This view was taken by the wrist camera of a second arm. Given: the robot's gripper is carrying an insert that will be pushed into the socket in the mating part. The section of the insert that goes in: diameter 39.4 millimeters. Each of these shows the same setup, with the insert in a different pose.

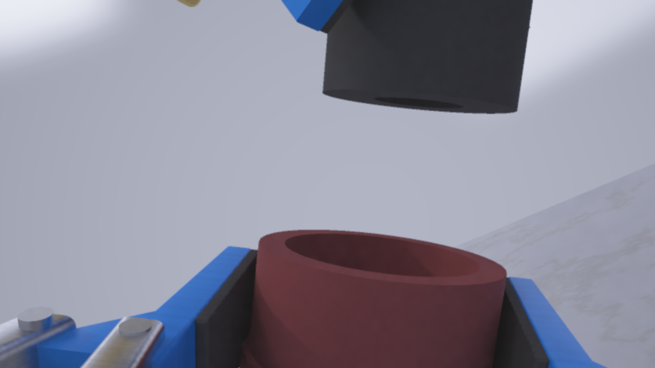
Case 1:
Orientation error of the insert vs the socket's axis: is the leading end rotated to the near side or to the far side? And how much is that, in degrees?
Far side, 2°
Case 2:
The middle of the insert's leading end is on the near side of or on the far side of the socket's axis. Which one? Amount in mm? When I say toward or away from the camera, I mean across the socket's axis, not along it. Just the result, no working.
Near side, 3.1 mm
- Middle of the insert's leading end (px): [418, 103]
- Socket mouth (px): [382, 251]
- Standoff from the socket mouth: 32.2 mm

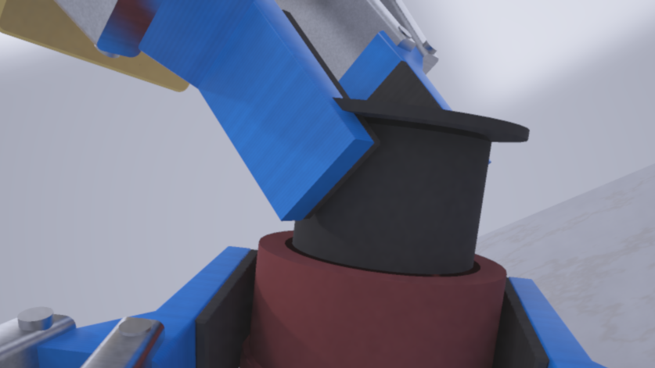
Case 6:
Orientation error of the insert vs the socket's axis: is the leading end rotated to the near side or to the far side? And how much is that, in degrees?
0°
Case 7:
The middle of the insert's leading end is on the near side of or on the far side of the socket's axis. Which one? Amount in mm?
0.0 mm
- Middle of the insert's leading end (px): [382, 251]
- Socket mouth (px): [382, 251]
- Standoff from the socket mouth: 0.1 mm

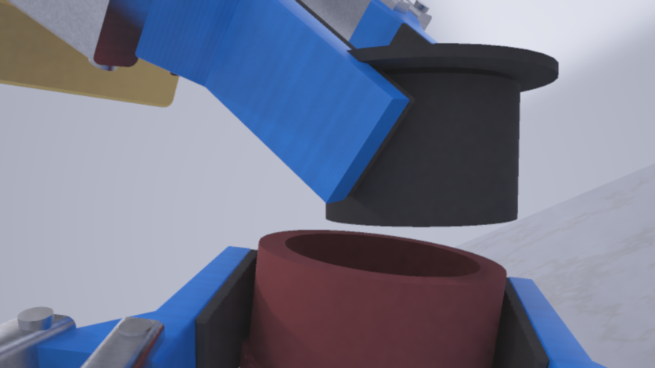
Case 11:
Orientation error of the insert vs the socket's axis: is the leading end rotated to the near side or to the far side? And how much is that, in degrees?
Near side, 1°
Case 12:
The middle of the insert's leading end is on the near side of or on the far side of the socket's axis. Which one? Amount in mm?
Near side, 3.2 mm
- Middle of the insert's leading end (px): [419, 216]
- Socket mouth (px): [382, 251]
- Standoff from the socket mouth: 9.1 mm

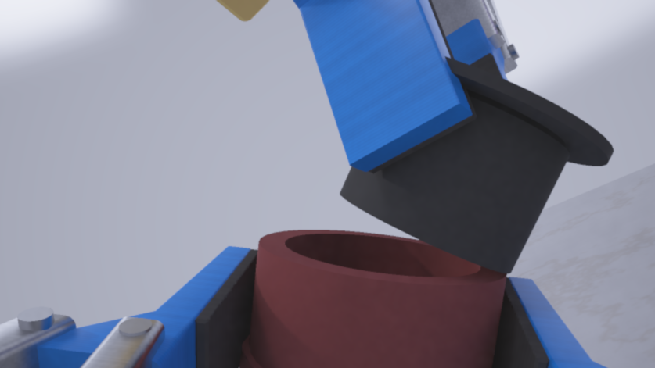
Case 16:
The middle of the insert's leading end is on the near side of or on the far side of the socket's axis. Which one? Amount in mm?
Near side, 1.8 mm
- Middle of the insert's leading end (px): [424, 231]
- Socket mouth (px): [382, 251]
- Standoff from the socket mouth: 6.0 mm

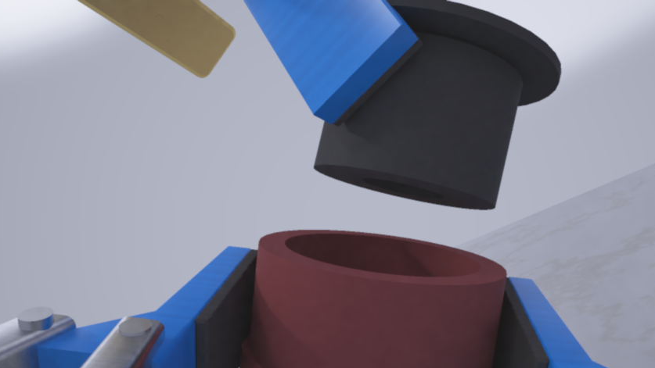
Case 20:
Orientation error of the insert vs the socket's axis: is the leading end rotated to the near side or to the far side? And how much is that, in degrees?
Near side, 9°
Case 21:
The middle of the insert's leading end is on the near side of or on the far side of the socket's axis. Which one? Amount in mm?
Near side, 0.4 mm
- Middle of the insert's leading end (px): [403, 188]
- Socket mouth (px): [382, 251]
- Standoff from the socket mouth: 14.3 mm

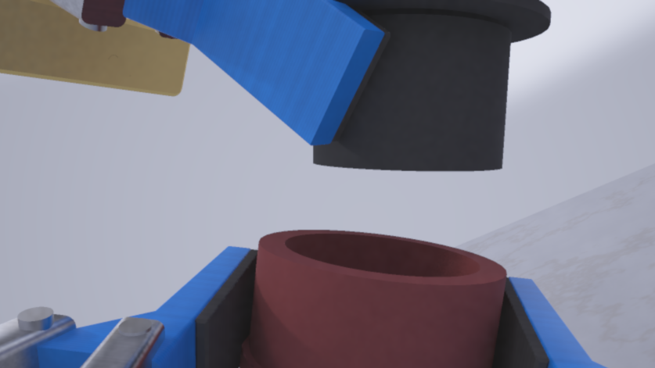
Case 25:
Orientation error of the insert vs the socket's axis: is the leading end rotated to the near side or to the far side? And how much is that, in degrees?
Far side, 3°
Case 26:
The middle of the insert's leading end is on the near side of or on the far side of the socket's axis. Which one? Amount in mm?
Near side, 1.4 mm
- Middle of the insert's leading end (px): [406, 164]
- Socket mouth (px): [382, 251]
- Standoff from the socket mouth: 19.5 mm

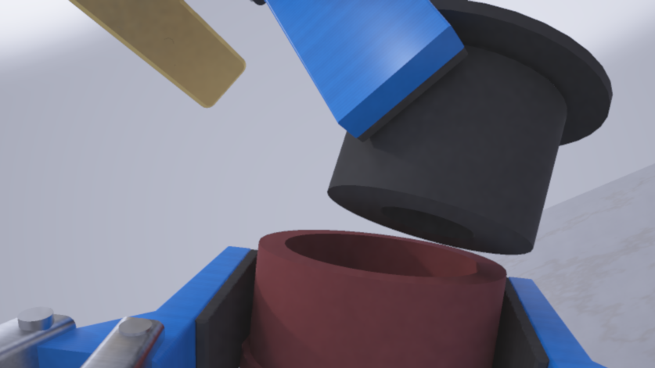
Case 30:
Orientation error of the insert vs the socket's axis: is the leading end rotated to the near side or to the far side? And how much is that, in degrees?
Near side, 17°
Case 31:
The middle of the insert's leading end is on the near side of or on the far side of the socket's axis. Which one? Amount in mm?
Near side, 13.9 mm
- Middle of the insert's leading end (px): [426, 223]
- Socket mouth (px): [382, 251]
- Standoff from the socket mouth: 9.1 mm

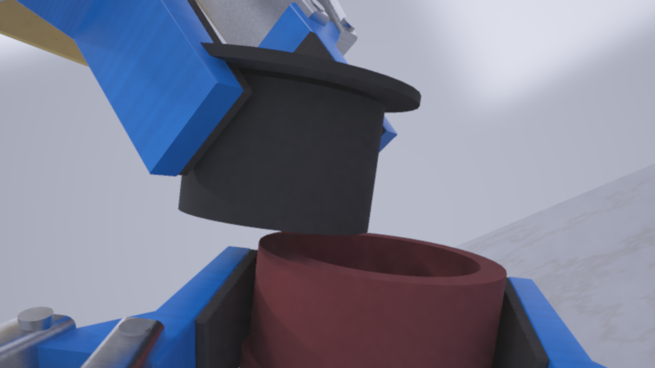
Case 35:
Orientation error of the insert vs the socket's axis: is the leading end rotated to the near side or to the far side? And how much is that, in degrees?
Near side, 2°
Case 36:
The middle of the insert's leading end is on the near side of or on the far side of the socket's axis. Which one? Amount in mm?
Near side, 1.5 mm
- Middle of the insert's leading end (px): [276, 218]
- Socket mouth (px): [382, 251]
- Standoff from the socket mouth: 5.0 mm
